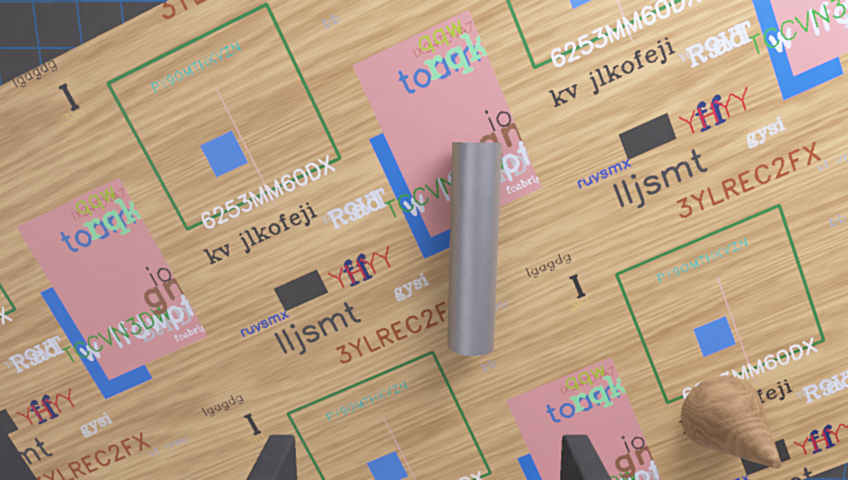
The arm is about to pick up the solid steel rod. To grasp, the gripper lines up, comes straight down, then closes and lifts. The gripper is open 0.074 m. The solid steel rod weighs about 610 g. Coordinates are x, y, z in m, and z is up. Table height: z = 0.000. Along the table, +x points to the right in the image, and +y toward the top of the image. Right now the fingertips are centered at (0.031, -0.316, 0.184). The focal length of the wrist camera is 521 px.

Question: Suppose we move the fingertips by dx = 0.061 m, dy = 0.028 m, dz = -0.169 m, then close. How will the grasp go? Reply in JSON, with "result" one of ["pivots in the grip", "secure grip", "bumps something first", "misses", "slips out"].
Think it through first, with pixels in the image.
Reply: Open fingertips: (468, 249) and (593, 249)
Their height above the table: 0.015 m
Way in: a finger hits the solid steel rod at (468, 270).
Answer: {"result": "bumps something first"}

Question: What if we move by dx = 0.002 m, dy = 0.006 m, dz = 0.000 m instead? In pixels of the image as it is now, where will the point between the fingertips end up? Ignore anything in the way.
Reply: (434, 449)

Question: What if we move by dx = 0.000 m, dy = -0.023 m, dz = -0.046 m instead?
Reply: (428, 448)
